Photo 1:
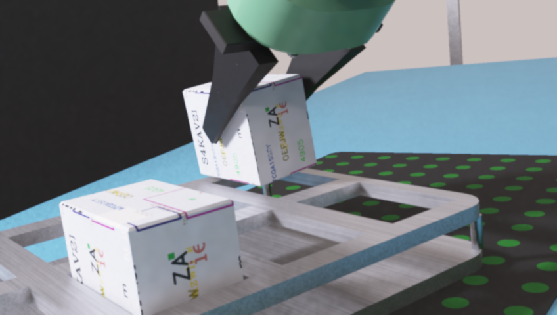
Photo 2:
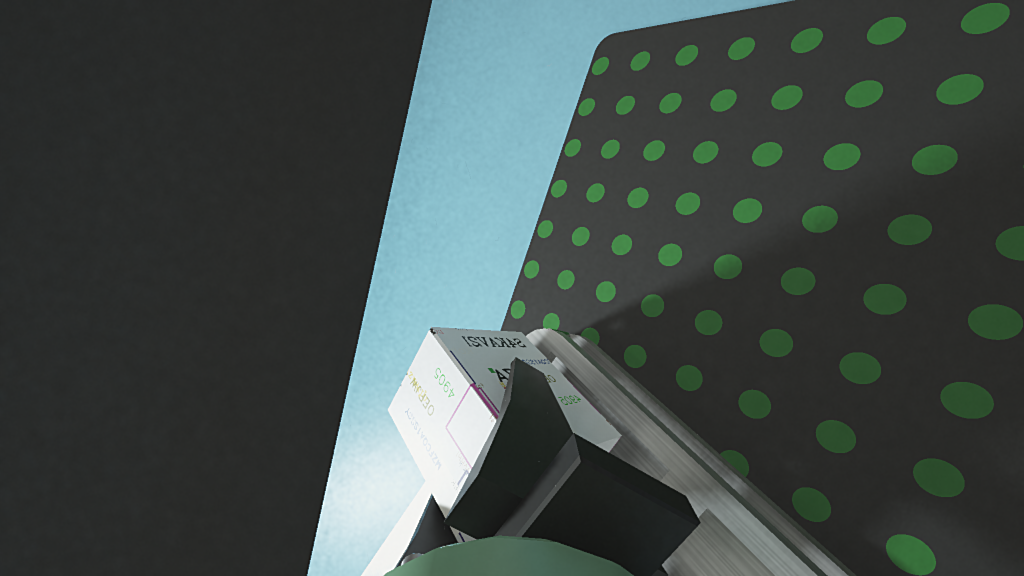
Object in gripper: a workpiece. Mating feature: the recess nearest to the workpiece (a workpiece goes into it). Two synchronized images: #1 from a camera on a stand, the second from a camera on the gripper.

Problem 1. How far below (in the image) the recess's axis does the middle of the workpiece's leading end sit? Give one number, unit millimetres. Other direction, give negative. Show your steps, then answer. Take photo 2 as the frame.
Leading end at (542, 414), recess at (572, 443)
Gap along the axis ≈ 4.3 mm
Pushed straight in, it lands at (548, 413)
Its miss has a component of 32.8 px up in the image
Scale that way ≈ 2.69 px/mm
Offset = 32.8 / 2.69 = 12.2 mm
=> -12.2
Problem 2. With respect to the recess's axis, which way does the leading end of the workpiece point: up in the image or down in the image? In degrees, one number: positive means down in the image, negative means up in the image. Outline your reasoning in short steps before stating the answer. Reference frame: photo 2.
Leading end at (542, 414)
30 mm back along its center line: (489, 424)
If it were straight, that would be at (493, 418)
The difference has a component of 4.8 px down in the image
At about 3.08 px/mm, that's 4.8 / 3.08 = 1.6 mm
Its back end leans asin(1.6 / 30) = 3° that way, so its leading end points up in the image
=> -3
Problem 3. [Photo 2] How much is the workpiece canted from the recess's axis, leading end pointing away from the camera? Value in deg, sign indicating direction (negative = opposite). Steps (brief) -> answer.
Leading end at (542, 414)
30 mm back along its center line: (489, 424)
If it were straight, that would be at (493, 418)
The difference has a component of 4.7 px away from the camera
At about 2.22 px/mm, that's 4.7 / 2.22 = 2.1 mm
Its back end leans asin(2.1 / 30) = 4° that way, so its leading end points toward the camera
=> -4
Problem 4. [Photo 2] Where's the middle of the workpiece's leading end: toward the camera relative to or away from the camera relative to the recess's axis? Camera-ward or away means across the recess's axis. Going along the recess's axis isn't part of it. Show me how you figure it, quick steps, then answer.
Photo 2: leading end at (542, 414), recess at (572, 443)
Photo 1: leading end at (257, 170), recess at (273, 181)
Let g be the gap along the axis, d the offset away from photo 2's camera, and s the offset downward in photo 2
s ≈ -12.2 mm
In photo 2 it looks 8.6 mm out along the axis: 0.51 g + 0.86 d + 0.06 s = 8.6
In photo 1 it looks 7.0 mm out along the axis: 0.97 g + 0.01 d - 0.23 s = 7.0
Solving: g = 4.2 mm, d = 8.3 mm
=> Away
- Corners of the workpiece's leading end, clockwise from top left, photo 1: (203, 174), (254, 156), (314, 165), (261, 186)
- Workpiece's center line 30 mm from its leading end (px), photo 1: (246, 117)
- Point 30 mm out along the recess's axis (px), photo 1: (266, 125)
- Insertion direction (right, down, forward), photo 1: [0.11, 0.97, 0.20]
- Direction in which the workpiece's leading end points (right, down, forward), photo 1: [0.18, 0.95, 0.25]
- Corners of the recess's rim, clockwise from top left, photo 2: (551, 351), (669, 470), (597, 553), (499, 423)
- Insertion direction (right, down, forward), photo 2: [0.62, 0.19, 0.76]
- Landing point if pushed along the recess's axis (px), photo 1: (258, 177)
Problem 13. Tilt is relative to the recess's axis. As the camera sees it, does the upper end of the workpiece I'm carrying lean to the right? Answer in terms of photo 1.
No
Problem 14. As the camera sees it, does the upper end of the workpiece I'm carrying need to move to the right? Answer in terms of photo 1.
Yes
